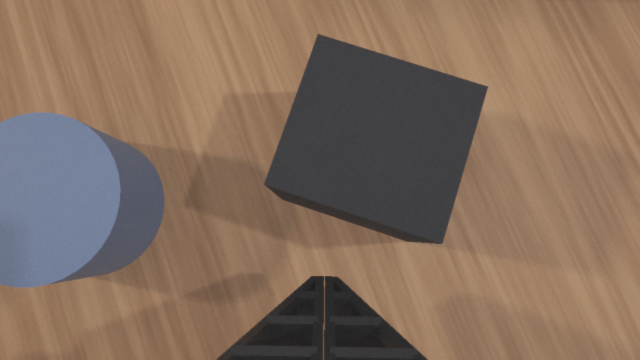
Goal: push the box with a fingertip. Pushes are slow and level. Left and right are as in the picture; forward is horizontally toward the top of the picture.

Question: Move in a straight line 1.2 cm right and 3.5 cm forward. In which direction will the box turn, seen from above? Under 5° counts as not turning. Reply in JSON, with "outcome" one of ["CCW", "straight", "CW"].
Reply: {"outcome": "straight"}

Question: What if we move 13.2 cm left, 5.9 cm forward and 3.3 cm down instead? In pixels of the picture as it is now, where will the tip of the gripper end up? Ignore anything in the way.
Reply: (38, 145)

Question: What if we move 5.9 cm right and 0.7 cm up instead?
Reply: (497, 290)
